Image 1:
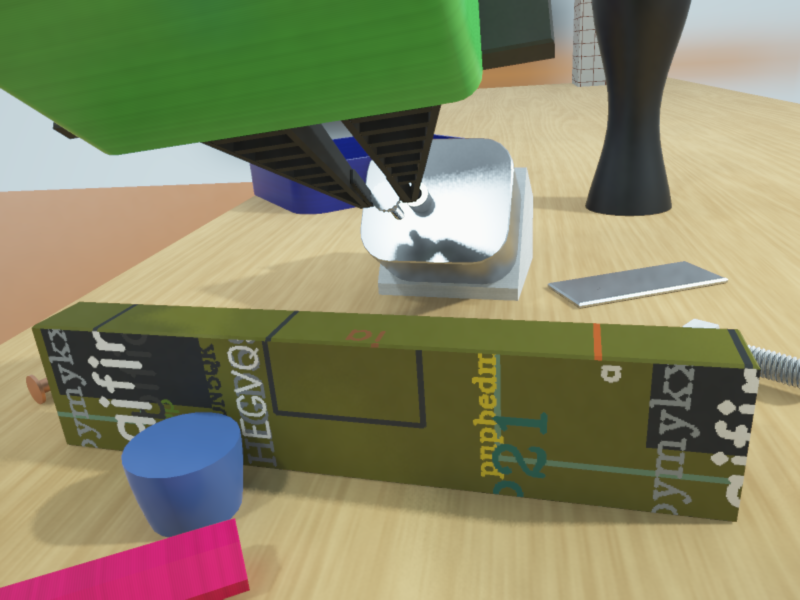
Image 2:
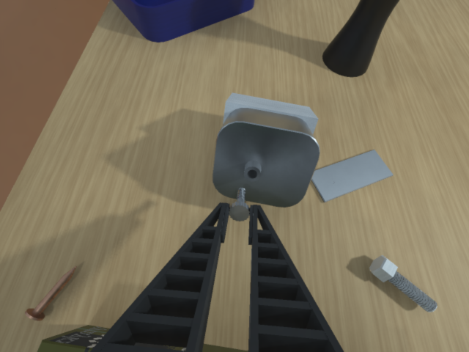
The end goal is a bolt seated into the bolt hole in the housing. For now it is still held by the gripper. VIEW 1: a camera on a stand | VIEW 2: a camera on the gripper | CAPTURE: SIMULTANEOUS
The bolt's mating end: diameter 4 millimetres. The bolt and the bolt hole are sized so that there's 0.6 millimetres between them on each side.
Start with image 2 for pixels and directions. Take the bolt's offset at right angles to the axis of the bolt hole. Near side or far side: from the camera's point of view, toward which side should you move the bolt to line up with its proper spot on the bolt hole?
Near side
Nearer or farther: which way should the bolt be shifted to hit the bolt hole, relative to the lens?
Nearer
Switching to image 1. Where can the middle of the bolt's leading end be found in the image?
x=399, y=215
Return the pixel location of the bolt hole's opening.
x=415, y=193
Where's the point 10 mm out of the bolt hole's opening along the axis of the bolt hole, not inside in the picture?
x=407, y=182
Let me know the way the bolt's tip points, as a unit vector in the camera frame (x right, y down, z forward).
[0.25, 0.21, 0.94]
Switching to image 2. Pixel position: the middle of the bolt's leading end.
x=241, y=190
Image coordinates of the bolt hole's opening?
x=252, y=174
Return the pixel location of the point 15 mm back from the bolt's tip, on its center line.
x=239, y=208
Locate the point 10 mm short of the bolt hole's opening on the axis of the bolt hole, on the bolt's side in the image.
x=251, y=184
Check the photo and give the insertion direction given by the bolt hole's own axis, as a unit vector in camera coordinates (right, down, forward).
[0.11, -0.50, 0.86]
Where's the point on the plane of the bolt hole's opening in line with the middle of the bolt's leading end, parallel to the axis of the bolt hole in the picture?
x=242, y=187
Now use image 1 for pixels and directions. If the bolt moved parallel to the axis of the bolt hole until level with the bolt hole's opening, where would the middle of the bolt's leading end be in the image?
x=402, y=218
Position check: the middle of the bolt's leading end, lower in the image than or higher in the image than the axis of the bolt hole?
Lower
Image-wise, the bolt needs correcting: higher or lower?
Higher
